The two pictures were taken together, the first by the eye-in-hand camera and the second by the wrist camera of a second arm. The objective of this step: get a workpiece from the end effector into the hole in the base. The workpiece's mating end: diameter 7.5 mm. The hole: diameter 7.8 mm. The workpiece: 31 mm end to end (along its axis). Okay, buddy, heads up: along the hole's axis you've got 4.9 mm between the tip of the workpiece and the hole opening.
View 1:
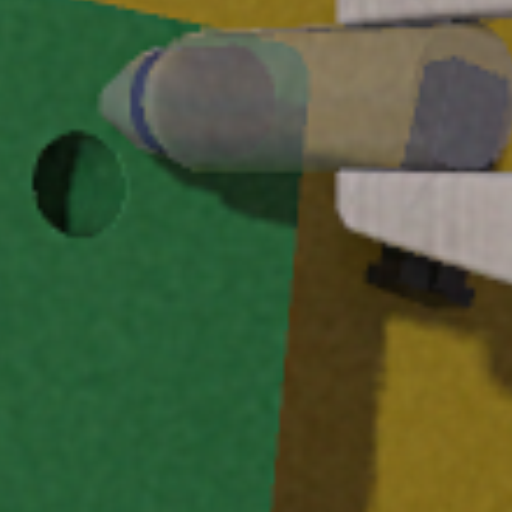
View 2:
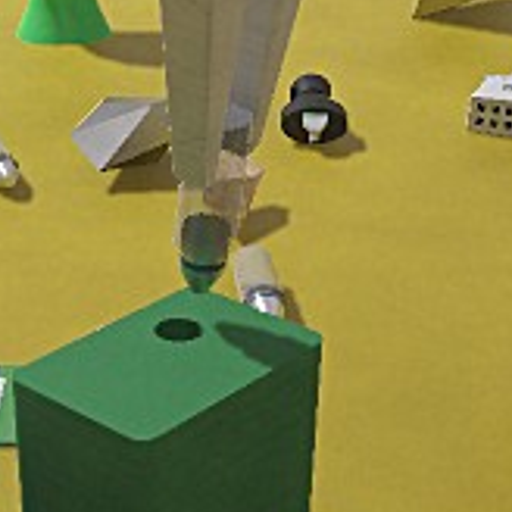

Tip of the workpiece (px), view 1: (115, 102)
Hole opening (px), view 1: (80, 185)
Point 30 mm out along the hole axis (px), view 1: (345, 148)
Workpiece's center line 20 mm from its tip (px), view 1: (330, 98)
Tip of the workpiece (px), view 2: (199, 288)
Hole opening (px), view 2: (179, 329)
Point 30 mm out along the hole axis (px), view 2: (180, 146)
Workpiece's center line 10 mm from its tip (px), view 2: (205, 235)
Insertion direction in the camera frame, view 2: [0.02, 0.85, 0.53]
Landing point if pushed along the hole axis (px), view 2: (198, 316)
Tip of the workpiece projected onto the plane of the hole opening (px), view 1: (79, 110)
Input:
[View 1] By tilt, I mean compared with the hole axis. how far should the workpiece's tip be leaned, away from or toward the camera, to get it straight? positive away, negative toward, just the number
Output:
+8°
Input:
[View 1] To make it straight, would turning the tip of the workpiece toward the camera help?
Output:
No
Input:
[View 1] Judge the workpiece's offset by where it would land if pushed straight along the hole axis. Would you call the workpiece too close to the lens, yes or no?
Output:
No
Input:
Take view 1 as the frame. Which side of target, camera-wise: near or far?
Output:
Far.
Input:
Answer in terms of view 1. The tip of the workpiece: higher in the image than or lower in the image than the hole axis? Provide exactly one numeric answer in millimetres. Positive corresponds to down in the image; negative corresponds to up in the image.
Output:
-5.5
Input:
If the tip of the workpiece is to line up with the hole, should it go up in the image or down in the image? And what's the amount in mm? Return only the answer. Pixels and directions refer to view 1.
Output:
5.5 mm down
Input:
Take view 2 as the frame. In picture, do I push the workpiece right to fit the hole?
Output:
No
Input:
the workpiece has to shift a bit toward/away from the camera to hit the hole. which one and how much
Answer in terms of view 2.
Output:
toward, 4.7 mm
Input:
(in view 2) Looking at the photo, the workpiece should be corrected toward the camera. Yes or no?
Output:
Yes
